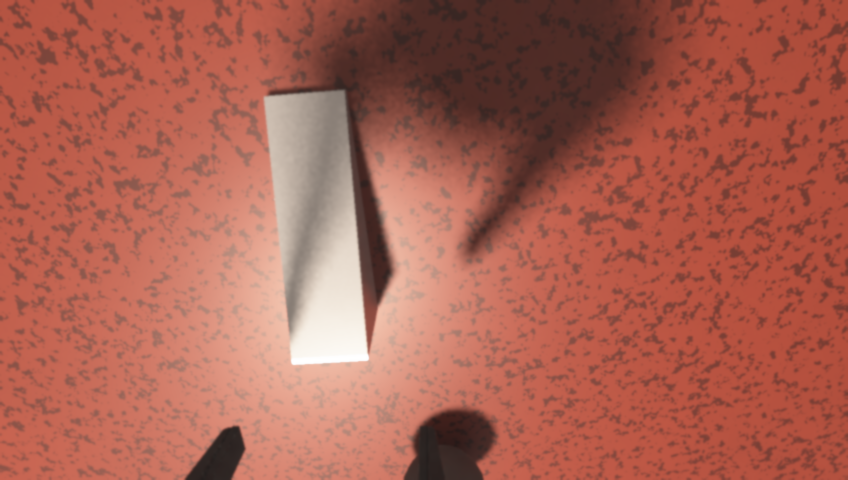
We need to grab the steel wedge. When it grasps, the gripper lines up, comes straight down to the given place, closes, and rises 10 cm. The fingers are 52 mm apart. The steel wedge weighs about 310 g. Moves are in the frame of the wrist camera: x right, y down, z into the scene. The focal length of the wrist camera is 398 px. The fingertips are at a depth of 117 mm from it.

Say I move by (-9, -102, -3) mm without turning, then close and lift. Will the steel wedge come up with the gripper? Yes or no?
No
